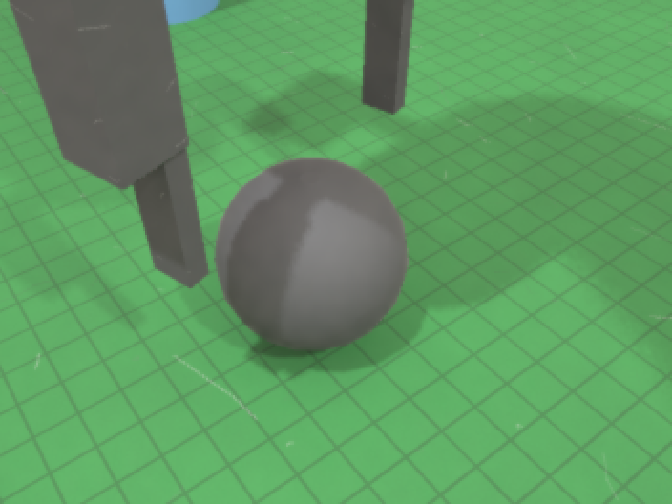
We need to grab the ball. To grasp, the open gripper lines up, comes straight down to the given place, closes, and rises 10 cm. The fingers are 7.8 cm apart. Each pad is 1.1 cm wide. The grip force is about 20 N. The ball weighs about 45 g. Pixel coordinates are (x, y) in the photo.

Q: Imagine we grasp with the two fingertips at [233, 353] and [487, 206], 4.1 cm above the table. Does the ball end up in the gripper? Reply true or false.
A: false
